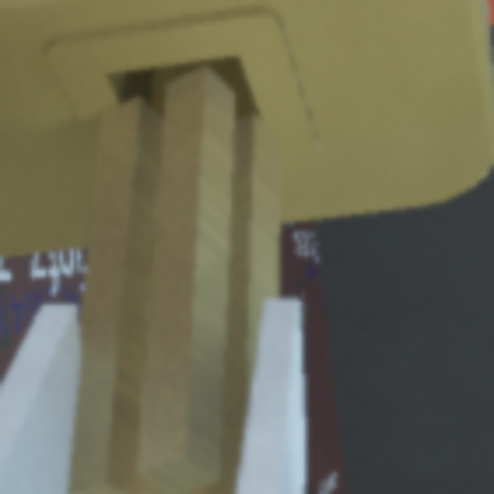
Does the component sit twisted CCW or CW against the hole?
It sits twisted 21° CCW.
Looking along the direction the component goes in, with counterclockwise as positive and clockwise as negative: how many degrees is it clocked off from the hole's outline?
21°
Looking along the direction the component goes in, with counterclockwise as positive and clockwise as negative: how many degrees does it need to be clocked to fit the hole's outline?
-21°
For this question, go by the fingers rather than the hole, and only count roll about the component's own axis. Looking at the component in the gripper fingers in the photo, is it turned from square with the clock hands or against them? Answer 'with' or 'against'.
against
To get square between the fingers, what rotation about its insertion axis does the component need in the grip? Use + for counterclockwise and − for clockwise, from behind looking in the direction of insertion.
-30°
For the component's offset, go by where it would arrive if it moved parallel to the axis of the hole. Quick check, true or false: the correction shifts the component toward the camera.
True
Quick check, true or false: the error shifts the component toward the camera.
False
